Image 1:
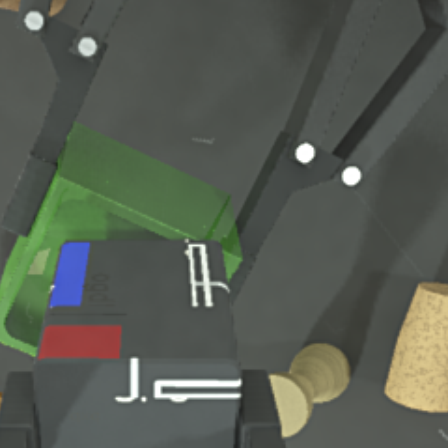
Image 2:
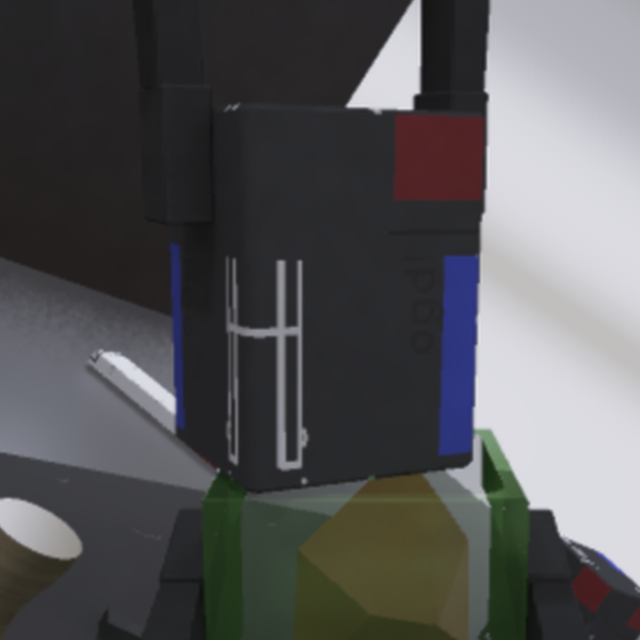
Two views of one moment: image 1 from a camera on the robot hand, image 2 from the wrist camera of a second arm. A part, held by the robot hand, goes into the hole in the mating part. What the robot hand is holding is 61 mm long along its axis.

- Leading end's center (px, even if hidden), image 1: (141, 310)
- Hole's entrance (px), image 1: (109, 299)
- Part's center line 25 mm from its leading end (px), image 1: (139, 358)
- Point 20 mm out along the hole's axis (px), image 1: (106, 337)
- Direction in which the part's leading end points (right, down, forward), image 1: [0.02, -0.49, 0.87]
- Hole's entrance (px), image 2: (365, 459)
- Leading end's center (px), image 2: (318, 451)
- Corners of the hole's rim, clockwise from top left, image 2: (252, 431), (479, 431), (507, 493), (223, 493)
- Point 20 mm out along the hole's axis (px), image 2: (365, 354)
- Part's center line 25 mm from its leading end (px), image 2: (318, 317)
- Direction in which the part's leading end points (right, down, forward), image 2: [-0.01, 0.98, 0.22]
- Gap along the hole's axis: 2 mm
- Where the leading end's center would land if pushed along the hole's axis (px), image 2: (318, 461)
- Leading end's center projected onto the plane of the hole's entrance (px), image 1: (141, 306)
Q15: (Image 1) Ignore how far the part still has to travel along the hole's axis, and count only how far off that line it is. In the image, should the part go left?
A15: Yes
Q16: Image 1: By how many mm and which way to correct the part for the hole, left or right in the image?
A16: 9 mm left
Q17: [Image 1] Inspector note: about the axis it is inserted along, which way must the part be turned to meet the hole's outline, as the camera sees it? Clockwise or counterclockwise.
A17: clockwise
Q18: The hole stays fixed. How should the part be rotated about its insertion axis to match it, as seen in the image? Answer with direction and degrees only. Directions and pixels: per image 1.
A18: clockwise 26 degrees
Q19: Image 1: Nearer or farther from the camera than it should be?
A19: farther
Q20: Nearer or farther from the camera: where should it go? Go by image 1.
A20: nearer
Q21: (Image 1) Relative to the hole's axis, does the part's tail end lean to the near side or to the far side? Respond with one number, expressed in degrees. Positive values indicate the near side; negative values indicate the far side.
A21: 1
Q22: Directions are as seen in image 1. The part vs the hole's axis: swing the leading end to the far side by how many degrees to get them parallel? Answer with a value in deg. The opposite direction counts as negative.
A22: -1
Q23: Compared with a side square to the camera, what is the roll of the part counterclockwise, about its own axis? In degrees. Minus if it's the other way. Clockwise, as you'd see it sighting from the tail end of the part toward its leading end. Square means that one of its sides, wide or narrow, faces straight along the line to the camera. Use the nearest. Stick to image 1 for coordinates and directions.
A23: 2
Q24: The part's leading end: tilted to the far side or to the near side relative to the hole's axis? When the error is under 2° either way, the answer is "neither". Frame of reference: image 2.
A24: neither
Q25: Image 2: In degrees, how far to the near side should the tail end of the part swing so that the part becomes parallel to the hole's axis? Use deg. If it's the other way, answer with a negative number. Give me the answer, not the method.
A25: -1
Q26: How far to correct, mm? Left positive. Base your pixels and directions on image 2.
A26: -9 mm
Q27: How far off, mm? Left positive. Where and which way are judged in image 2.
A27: 9 mm
